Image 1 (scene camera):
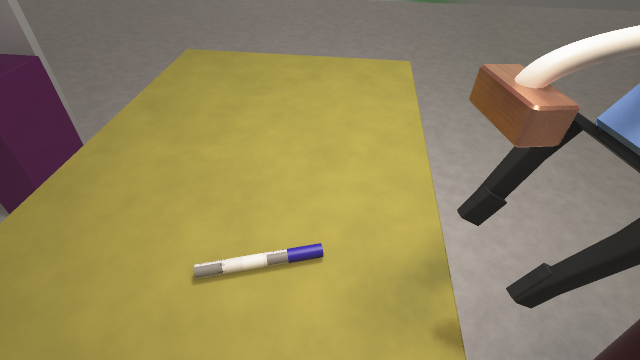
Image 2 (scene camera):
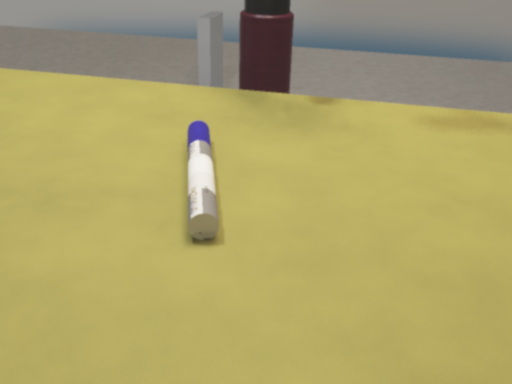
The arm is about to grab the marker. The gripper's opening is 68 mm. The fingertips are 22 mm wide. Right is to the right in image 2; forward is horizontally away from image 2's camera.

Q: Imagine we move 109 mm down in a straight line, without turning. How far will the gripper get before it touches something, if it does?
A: About 103 mm
